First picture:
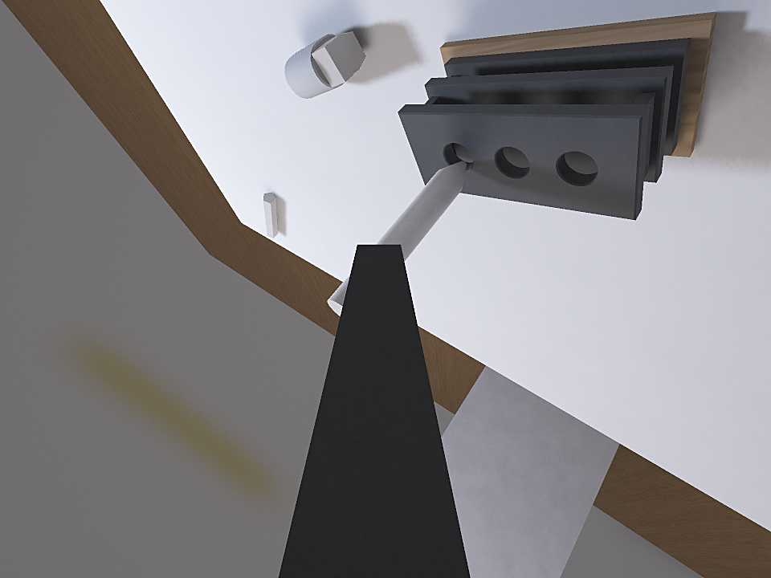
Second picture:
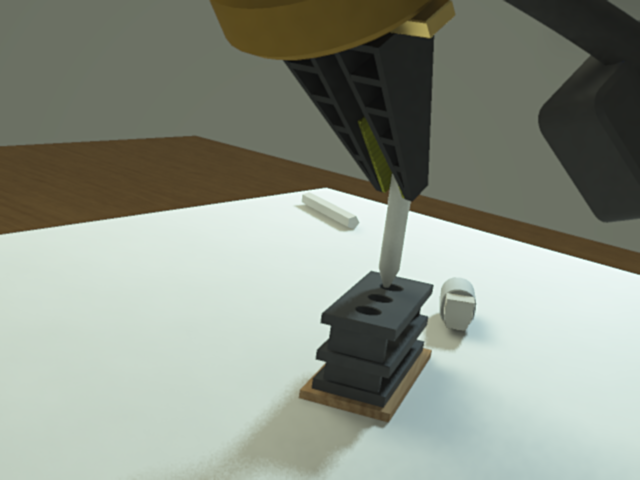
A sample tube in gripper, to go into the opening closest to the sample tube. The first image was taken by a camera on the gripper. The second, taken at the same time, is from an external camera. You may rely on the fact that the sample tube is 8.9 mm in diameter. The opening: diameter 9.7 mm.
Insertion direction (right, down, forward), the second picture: [-0.13, 0.96, 0.25]
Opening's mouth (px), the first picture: (458, 157)
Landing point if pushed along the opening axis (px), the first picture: (463, 163)

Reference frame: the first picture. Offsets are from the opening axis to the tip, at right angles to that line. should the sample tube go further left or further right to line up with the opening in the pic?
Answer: further left

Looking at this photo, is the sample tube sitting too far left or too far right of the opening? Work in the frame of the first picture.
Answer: It's sitting too far right.
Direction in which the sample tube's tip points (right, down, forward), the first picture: [0.58, -0.73, 0.36]
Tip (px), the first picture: (463, 164)
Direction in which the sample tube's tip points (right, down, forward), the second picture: [-0.13, 0.96, 0.25]

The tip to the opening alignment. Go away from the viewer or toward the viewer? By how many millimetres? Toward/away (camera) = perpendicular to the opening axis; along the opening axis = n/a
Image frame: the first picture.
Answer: 0.3 mm toward
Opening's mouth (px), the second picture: (391, 287)
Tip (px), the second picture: (386, 286)
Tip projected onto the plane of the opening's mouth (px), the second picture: (386, 287)

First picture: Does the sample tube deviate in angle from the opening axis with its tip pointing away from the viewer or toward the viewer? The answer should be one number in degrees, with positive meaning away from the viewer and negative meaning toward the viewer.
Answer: 0
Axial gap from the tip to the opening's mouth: 0.2 mm
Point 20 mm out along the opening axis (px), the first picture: (420, 202)
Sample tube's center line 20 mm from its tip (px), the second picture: (393, 240)
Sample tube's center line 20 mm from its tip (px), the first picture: (426, 208)
